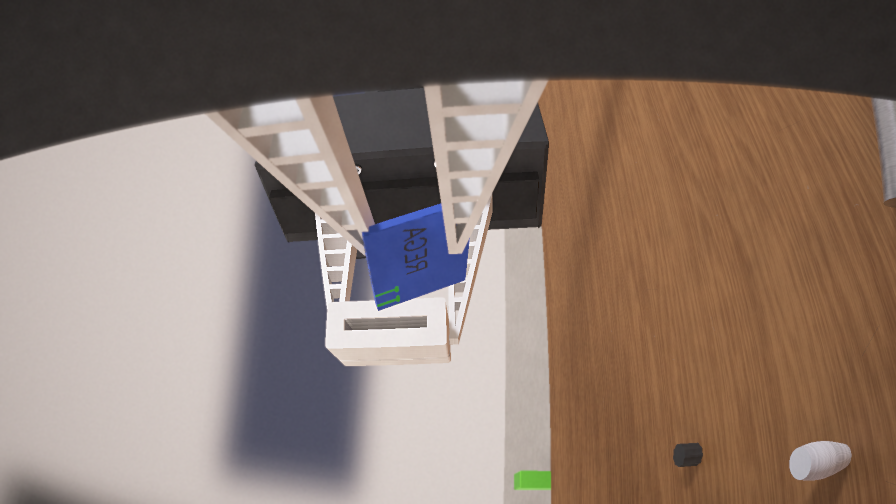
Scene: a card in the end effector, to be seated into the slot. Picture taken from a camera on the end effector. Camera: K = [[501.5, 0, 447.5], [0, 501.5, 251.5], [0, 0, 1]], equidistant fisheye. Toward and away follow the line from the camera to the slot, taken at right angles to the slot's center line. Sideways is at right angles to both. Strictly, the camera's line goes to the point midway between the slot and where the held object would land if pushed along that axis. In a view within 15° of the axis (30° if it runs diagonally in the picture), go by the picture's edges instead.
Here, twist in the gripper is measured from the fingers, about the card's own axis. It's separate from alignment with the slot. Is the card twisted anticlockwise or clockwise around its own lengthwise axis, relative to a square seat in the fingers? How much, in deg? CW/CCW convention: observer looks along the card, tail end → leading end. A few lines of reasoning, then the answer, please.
Across its leading end, its midline runs from [376, 308] to [463, 277]
Square in the fingers, that would run from [374, 292] to [467, 292]
So it's rolled about 22° anticlockwise
Answer: 22° anticlockwise
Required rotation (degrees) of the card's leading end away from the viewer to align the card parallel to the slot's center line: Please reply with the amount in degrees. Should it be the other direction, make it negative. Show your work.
Leading end at [421, 292]
30 mm back along its center line: [418, 220]
If it were straight, that would be at [404, 236]
The difference has a component of 10.8 px away from the viewer
At about 4.23 px/mm, that's 10.8 / 4.23 = 2.6 mm
Its tail end leans asin(2.6 / 30) = 5° that way, so its leading end points toward the viewer
Answer: +5
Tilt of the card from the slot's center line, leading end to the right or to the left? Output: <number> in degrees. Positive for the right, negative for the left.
-8
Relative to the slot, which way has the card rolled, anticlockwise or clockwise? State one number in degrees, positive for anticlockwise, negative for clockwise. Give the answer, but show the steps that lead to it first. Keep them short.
Across its leading end, its midline runs from [376, 308] to [463, 277]
Matched to the slot, that would run from [374, 293] to [467, 292]
So it's rolled about 22° anticlockwise
Answer: +22
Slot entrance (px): [385, 323]
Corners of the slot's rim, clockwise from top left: [344, 319], [426, 315], [427, 327], [344, 330]
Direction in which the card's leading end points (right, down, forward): [-0.03, 0.56, 0.83]
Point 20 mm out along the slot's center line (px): [371, 299]
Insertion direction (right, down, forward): [0.06, 0.45, 0.89]
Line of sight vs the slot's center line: 21°
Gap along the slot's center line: 23.5 mm
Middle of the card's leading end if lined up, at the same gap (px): [369, 294]
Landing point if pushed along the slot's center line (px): [429, 322]
